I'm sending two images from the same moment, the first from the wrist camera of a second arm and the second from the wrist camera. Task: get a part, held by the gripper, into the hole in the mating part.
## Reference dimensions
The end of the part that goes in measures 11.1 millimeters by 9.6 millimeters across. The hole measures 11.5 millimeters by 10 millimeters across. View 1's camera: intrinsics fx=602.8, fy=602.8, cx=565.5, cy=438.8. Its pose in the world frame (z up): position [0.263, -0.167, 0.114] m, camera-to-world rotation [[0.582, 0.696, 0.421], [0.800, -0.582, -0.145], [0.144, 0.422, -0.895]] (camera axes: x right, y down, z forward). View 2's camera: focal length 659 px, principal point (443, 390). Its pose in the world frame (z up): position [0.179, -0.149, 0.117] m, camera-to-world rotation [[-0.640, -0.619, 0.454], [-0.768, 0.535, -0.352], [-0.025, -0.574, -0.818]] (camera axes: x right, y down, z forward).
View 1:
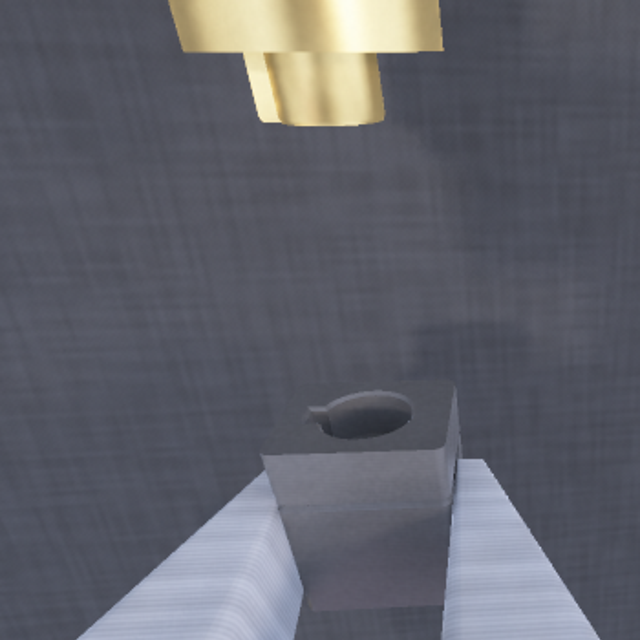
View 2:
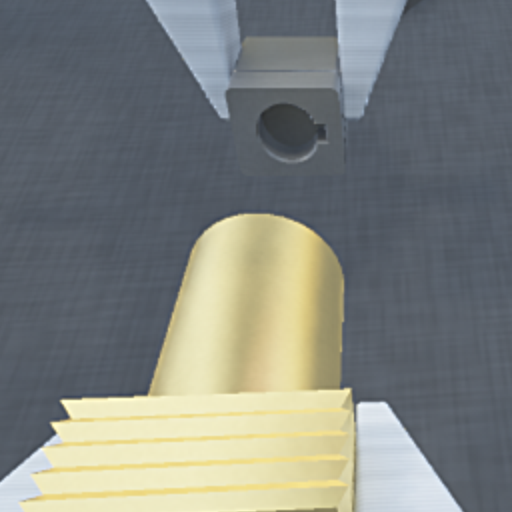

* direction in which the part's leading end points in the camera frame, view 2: [-0.08, -0.73, 0.68]
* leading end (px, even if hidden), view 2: (271, 258)
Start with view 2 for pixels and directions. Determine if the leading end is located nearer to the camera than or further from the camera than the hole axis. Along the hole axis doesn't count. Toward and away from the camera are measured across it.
further
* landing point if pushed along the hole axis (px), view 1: (381, 390)
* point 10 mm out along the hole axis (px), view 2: (282, 162)
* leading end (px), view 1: (333, 121)
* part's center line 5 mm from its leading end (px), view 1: (322, 58)
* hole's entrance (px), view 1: (366, 413)
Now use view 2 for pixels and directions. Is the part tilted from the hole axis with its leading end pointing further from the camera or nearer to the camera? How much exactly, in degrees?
0.5 deg further
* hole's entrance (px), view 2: (287, 134)
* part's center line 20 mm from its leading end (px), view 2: (257, 349)
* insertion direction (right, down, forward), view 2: [-0.07, -0.73, 0.68]
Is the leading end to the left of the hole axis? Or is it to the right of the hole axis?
right
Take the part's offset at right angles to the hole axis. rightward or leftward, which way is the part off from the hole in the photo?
rightward
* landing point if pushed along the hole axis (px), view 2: (288, 163)
